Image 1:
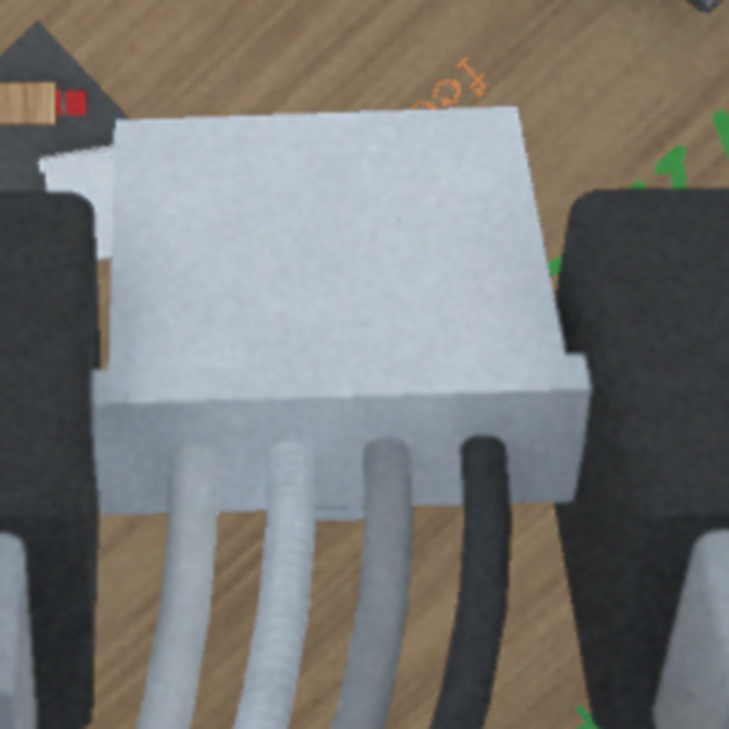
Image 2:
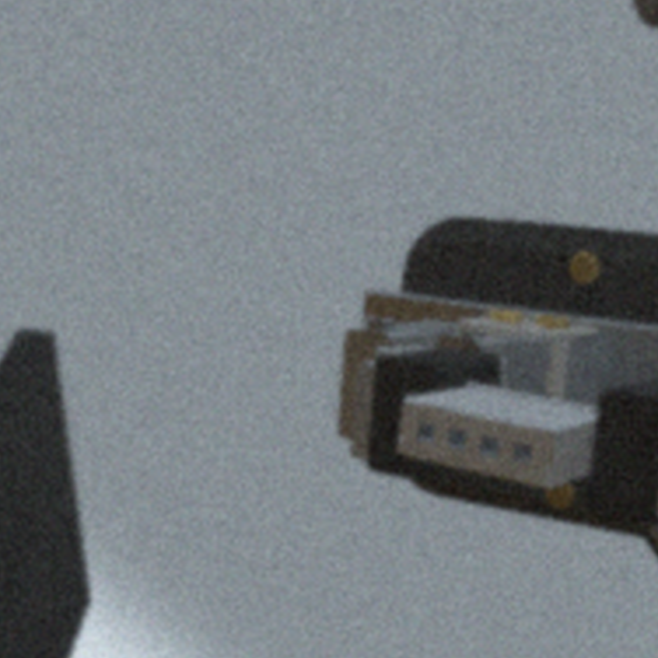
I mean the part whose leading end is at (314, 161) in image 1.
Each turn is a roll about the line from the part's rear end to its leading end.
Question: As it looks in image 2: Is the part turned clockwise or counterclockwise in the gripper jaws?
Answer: Clockwise

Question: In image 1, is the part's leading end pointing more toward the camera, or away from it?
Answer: Away

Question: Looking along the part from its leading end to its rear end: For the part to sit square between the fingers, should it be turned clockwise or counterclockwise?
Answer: Counterclockwise

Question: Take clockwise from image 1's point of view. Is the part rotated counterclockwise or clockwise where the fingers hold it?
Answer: Counterclockwise
